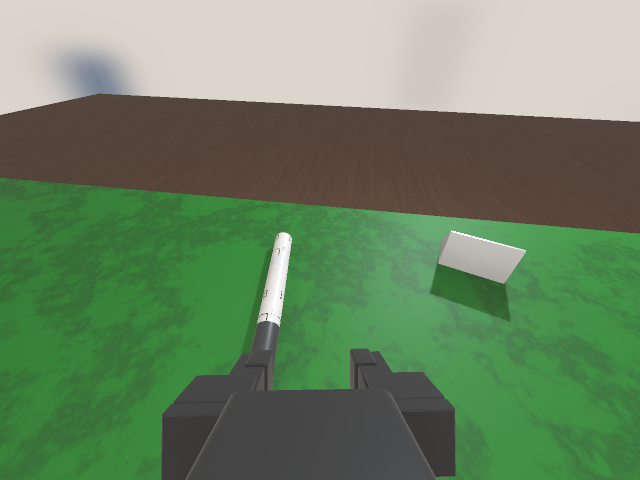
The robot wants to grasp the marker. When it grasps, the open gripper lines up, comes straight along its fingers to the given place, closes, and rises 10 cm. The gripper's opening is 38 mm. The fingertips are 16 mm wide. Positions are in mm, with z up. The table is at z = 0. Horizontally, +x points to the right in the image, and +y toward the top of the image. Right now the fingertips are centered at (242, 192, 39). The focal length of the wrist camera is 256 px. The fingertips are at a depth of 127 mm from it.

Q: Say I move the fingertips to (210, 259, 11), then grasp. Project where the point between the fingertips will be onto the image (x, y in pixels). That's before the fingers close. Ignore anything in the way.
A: (271, 295)

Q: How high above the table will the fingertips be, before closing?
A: 11 mm

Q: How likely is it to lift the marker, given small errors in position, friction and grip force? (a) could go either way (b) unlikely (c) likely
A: c

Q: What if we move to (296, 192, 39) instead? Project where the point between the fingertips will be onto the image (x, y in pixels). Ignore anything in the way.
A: (420, 369)

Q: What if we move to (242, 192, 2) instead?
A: (311, 398)

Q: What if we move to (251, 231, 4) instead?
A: (325, 335)

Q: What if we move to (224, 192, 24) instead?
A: (277, 382)

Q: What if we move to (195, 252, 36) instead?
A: (245, 281)

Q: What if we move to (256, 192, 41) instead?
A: (339, 367)

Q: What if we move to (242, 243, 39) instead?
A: (313, 288)

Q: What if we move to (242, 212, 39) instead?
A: (311, 331)
